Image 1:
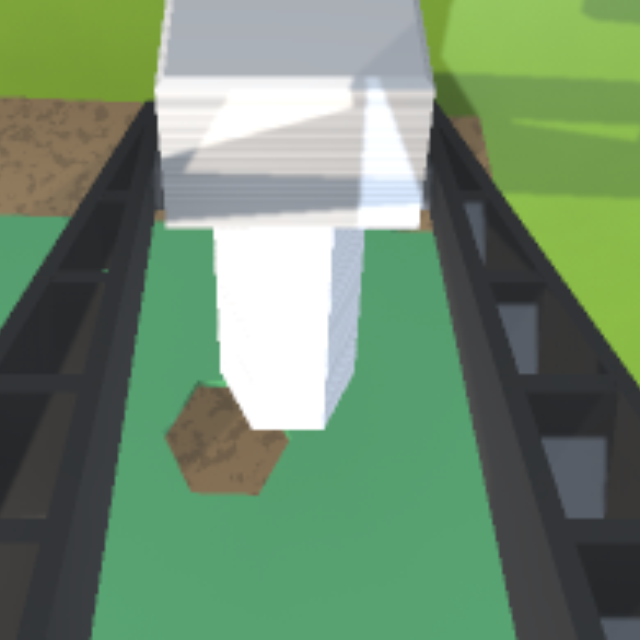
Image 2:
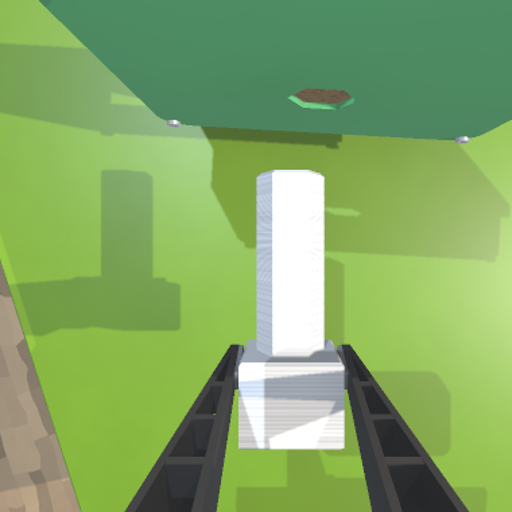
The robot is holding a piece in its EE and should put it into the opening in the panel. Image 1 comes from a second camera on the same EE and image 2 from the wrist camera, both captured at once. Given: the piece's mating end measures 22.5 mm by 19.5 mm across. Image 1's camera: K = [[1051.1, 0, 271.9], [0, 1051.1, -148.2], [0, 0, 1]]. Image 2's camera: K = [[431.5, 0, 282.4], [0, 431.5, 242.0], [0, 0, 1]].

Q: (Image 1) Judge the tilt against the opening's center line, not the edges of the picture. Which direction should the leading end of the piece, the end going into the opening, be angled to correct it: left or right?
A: left
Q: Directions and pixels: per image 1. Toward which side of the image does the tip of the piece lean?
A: Right
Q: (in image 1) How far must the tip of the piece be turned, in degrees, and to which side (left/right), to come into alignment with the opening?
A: 3 degrees, left
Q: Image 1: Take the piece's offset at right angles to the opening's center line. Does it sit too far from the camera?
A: No.
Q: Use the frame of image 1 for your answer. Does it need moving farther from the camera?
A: Yes.
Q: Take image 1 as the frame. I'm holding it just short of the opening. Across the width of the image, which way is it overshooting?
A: To the right.
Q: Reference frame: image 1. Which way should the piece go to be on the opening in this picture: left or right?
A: left
